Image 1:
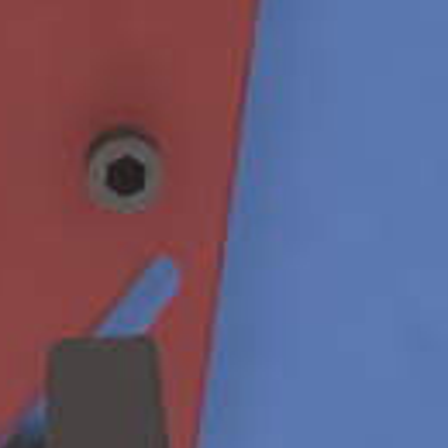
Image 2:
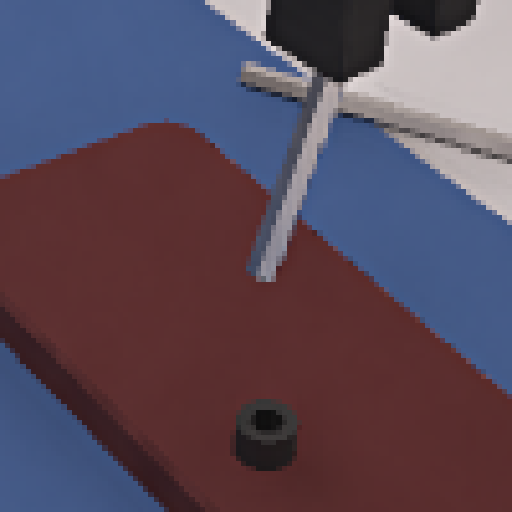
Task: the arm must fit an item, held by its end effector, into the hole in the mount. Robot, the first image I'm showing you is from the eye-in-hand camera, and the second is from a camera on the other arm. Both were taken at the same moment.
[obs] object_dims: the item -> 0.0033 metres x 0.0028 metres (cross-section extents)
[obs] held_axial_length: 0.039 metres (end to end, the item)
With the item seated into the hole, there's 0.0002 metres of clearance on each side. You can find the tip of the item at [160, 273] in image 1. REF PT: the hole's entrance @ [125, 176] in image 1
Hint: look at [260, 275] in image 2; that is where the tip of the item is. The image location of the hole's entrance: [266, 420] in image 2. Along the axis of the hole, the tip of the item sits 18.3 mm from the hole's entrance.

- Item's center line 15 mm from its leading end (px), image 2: [310, 133]
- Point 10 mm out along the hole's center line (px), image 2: [273, 344]
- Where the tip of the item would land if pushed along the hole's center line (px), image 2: [248, 417]
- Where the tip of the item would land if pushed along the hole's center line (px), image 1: [139, 193]
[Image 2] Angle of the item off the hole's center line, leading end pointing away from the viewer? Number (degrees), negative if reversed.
-18
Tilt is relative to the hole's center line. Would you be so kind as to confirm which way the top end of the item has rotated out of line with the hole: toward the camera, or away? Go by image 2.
Away
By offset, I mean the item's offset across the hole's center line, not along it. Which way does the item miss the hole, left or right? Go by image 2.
left
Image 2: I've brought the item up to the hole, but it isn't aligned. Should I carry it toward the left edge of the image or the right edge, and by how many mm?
The right edge, 2 mm
